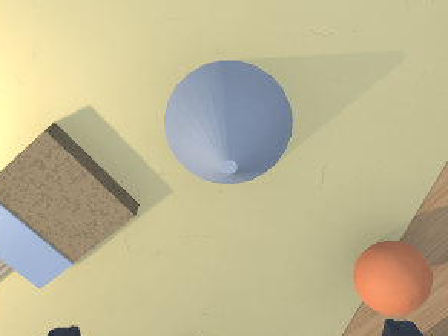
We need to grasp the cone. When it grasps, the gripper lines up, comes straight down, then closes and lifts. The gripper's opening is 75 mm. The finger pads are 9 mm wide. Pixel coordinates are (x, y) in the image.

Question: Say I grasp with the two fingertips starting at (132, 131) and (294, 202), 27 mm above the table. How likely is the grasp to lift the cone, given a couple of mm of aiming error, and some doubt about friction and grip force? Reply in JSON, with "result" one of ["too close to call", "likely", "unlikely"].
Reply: {"result": "too close to call"}
